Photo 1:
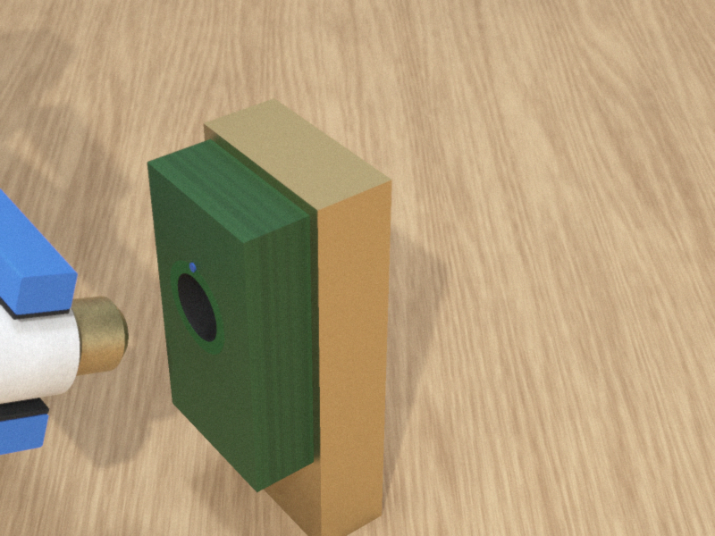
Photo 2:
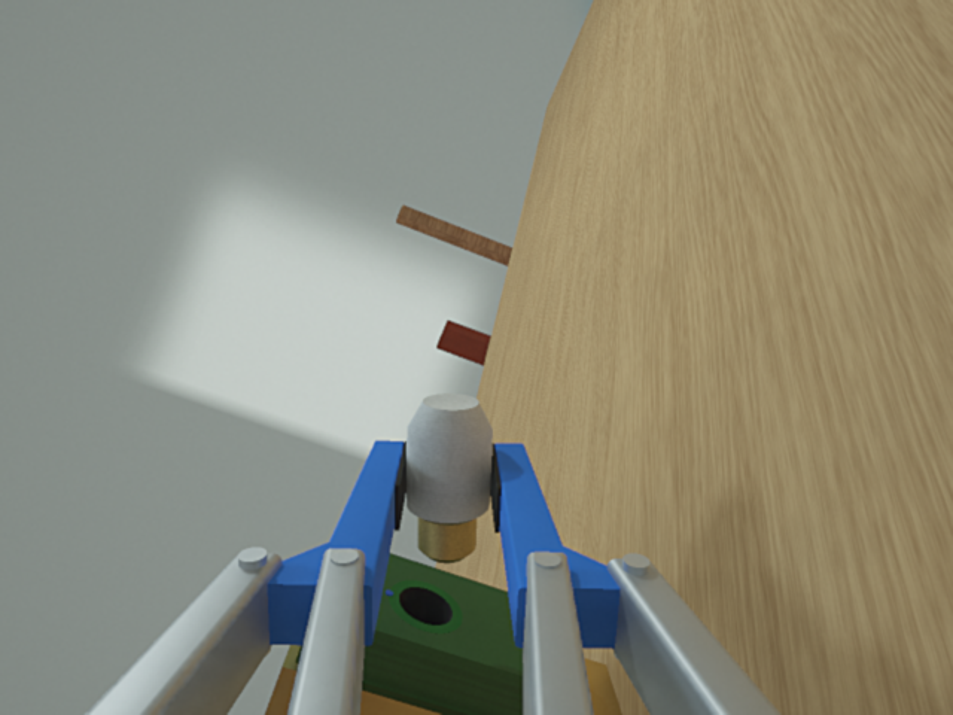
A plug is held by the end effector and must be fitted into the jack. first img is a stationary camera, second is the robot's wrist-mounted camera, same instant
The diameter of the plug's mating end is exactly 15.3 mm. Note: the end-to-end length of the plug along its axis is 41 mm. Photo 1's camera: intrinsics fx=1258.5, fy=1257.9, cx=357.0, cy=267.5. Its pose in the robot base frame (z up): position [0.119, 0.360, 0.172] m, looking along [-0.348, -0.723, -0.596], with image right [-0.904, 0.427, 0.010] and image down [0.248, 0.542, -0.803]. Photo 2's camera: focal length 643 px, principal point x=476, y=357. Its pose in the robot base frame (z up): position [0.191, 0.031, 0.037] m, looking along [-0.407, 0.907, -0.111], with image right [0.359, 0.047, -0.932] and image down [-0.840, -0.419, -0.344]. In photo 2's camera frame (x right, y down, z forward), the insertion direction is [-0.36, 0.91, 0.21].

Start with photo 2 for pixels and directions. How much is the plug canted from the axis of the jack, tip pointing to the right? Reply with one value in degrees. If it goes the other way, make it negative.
18.8
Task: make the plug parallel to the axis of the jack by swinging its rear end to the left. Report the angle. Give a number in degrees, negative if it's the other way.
-18.8
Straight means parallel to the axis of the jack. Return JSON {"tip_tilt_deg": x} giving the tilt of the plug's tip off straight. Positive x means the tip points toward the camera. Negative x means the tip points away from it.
{"tip_tilt_deg": -3.5}
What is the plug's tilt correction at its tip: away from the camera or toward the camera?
The tip needs 3.5° toward the camera.
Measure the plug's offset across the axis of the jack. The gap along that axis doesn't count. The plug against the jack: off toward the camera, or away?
toward the camera
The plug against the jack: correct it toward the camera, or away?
away
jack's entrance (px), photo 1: x=197, y=307
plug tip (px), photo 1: x=114, y=332
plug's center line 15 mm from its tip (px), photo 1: x=47, y=340
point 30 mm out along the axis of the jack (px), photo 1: x=66, y=364
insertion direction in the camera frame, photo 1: [0.79, -0.36, 0.49]
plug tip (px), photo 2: x=446, y=552
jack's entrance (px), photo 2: x=425, y=605
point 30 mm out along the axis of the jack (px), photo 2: x=465, y=510
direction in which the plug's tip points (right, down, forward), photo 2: [-0.04, 0.97, 0.23]
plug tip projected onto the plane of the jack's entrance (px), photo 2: x=422, y=610
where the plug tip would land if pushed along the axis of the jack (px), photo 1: x=191, y=299
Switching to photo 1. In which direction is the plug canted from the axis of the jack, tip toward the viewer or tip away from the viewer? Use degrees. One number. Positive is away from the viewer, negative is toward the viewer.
13.1
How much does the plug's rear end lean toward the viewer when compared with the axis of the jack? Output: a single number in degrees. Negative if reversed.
13.1
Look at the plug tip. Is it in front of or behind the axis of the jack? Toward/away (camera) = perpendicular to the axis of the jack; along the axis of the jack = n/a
behind
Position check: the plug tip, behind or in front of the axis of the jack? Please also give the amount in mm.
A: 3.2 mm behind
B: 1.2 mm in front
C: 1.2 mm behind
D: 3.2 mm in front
C
